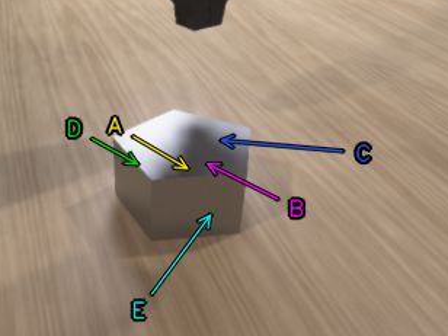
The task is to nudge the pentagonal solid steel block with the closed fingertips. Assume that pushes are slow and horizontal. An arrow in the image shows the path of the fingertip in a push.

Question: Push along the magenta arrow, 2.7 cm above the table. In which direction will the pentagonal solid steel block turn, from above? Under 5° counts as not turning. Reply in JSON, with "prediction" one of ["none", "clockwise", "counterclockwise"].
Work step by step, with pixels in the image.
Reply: The push goes from (277, 199) to (207, 163).
In the image, it goes mostly left.
The center of mass is at (185, 173). Projected to the push's height, it's at (186, 153).
The push's line passes through the center of mass.
Pushing left, through the center of mass, slides it with almost no turn.
Answer: {"prediction": "none"}
